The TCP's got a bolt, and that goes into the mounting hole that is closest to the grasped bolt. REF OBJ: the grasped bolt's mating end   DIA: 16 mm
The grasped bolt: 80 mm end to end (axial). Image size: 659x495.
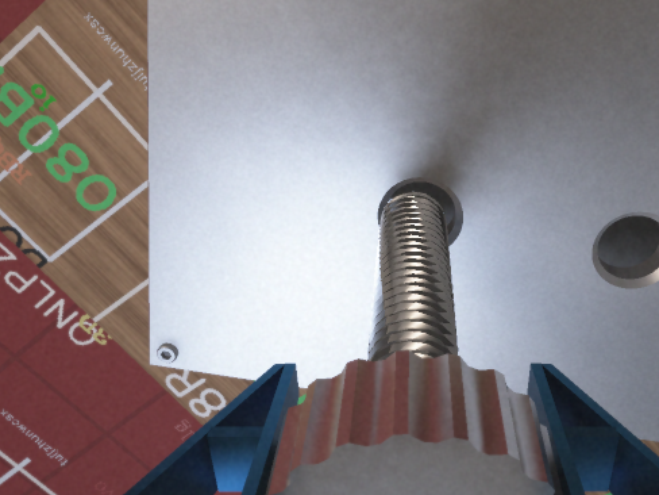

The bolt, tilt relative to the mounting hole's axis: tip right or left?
left
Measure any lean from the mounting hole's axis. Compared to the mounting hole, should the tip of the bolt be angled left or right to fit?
Right.
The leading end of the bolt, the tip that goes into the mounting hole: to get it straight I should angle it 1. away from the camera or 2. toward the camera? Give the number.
1
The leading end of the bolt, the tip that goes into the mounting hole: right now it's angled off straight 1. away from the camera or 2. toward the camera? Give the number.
2
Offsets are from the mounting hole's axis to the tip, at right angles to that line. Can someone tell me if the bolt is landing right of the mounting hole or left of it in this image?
It's landing left of it.
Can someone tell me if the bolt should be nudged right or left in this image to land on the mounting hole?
It should be nudged right.
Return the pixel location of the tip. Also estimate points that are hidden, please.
[413, 219]
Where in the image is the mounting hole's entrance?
[420, 217]
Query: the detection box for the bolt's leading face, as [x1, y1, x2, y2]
[383, 192, 443, 245]
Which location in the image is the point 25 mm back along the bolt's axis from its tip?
[413, 280]
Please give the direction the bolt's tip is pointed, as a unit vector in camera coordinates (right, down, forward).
[0.00, -0.45, 0.90]
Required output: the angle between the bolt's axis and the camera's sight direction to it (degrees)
30
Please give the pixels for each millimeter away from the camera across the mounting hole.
3.8
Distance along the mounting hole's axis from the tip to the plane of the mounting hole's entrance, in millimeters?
1.0 mm
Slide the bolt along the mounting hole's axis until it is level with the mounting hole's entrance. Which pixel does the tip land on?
[413, 217]
